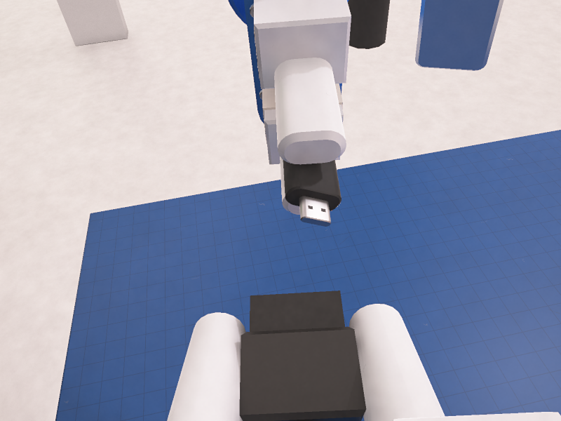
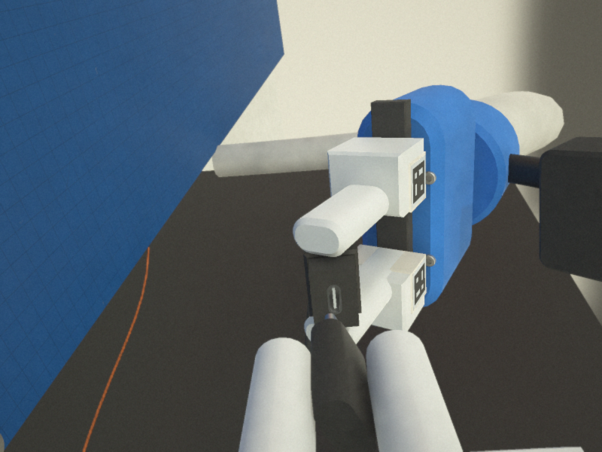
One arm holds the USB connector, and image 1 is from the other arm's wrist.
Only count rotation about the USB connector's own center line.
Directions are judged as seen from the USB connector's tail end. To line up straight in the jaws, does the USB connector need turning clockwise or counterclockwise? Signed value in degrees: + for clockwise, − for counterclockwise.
24
